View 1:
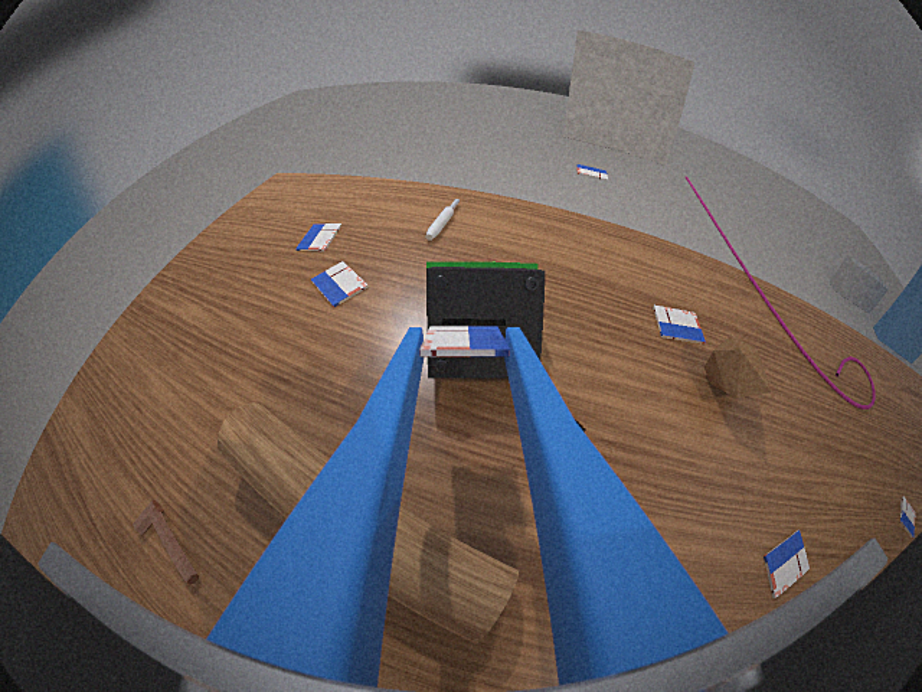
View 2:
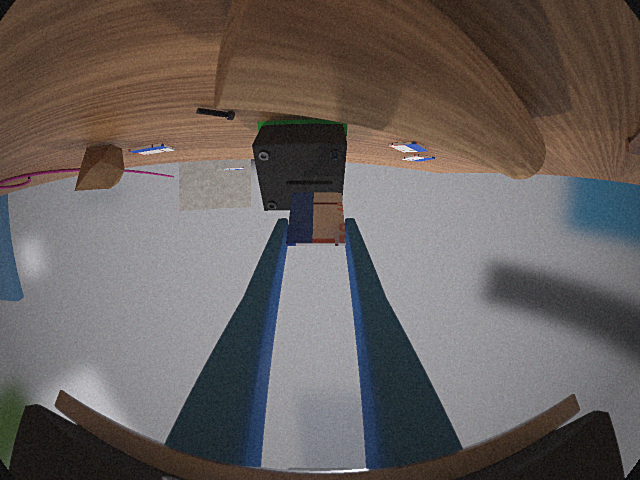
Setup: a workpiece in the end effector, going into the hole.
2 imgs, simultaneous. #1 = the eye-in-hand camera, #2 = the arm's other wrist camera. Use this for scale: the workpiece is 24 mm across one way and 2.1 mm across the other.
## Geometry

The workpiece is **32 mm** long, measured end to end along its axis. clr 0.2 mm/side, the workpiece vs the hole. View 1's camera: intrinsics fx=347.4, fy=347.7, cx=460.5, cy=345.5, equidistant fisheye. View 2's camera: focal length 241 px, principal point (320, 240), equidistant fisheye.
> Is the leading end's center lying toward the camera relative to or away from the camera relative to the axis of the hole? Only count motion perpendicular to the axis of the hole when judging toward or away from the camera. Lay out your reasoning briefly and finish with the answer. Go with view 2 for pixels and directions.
Leading end at (316, 194), hole at (309, 182)
Gap along the axis ≈ 10.6 mm
Pushed straight in, it lands at (317, 181)
Its miss has a component of 1.3 px toward the camera
Scale that way ≈ 1.53 px/mm
Offset = 1.3 / 1.53 = 0.8 mm
So: Toward
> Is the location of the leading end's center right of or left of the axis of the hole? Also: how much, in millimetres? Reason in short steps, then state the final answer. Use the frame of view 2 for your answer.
Leading end at (316, 194), hole at (309, 182)
Gap along the axis ≈ 10.6 mm
Pushed straight in, it lands at (317, 181)
Its miss has a component of 7.7 px right
Scale that way ≈ 1.91 px/mm
Offset = 7.7 / 1.91 = 4.0 mm
So: Right, 4.0 mm
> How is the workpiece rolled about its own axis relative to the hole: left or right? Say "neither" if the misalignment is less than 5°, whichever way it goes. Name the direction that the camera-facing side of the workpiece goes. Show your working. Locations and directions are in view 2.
Across its leading end, its midline runs from (292, 194) to (341, 194)
Matched to the hole, that would run from (292, 194) to (341, 194)
So it's rolled about 0°
So: neither
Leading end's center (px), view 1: (463, 329)
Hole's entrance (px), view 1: (474, 322)
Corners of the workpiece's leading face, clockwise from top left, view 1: (430, 326), (497, 326), (497, 332), (430, 332)
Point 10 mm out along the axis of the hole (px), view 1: (475, 327)
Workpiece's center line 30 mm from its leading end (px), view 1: (464, 351)
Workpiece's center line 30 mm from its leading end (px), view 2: (316, 241)
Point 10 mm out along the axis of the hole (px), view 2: (308, 194)
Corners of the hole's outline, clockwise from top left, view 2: (286, 180), (332, 180), (332, 184), (286, 184)
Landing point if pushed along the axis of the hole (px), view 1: (463, 323)
